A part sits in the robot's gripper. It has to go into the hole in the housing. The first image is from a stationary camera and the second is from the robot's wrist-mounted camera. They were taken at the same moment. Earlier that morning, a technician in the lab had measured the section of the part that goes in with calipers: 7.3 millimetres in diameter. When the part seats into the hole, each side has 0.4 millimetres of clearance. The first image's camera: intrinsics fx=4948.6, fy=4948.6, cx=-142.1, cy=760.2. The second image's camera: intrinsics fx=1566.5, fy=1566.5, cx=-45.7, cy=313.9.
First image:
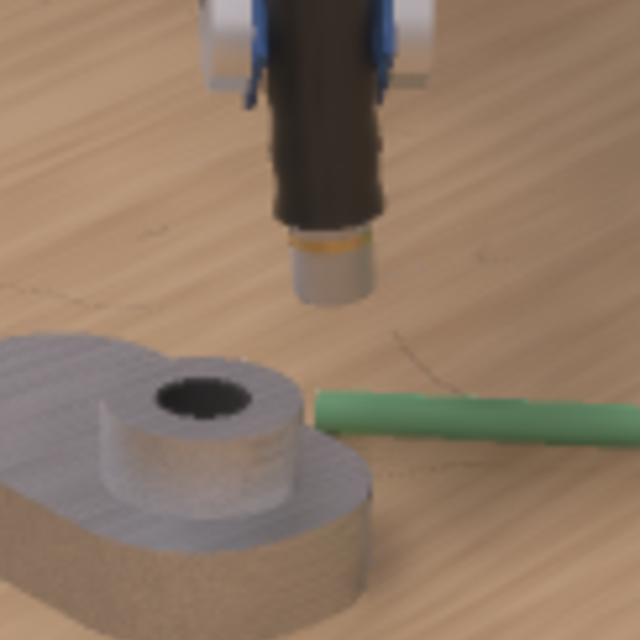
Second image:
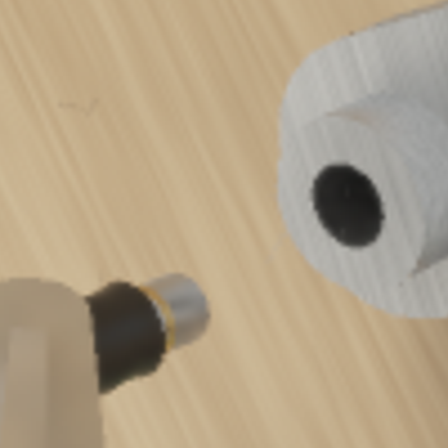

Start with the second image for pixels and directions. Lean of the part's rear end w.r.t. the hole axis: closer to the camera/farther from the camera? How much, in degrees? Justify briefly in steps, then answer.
Tip at x=183, y=306
10 mm back along its center line: x=111, y=336
If it were straight, that would be at x=110, y=343
The difference has a component of 4.3 px closer to the camera
At about 6.02 px/mm, that's 4.3 / 6.02 = 0.7 mm
Its rear end leans asin(0.7 / 10) = 4° that way, so its tip points farther from the camera
Final answer: Closer, 4°
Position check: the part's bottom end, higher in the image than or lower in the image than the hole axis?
Lower
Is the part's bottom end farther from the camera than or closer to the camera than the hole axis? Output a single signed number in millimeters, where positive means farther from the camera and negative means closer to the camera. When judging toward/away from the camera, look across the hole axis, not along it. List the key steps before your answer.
The second image: tip at x=183, y=306, hole at x=347, y=206
The first image: tip at x=334, y=290, hole at x=203, y=398
Let g be the gap along the axis, d the offset away from the second image's camera, and s the offset downward in the second image
s ≈ 1.6 mm
In the second image it looks 18.5 mm out along the axis: 0.71 g + 0.71 d - 0.01 s = 18.5
In the first image it looks 9.6 mm out along the axis: 0.91 g - 0.25 d + 0.34 s = 9.6
Solving: g = 13.4 mm, d = 12.7 mm
Final answer: 12.7
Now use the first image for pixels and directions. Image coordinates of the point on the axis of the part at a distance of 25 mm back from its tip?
x=317, y=21
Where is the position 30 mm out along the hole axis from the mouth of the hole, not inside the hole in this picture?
x=209, y=85
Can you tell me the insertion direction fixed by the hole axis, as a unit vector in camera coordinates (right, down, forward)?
[0.02, 0.87, 0.48]
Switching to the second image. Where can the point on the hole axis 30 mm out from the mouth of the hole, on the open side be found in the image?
x=123, y=317
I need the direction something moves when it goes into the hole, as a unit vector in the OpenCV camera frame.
[0.78, -0.36, 0.51]
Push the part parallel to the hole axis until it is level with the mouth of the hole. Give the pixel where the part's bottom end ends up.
x=274, y=260
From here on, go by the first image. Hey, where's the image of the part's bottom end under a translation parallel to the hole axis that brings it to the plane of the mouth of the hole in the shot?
x=329, y=429
